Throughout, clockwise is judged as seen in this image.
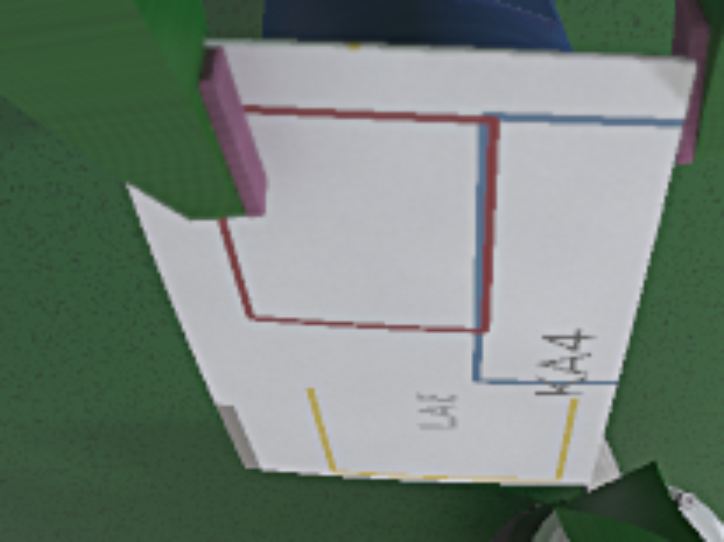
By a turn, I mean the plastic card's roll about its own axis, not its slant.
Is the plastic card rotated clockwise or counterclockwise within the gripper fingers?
clockwise
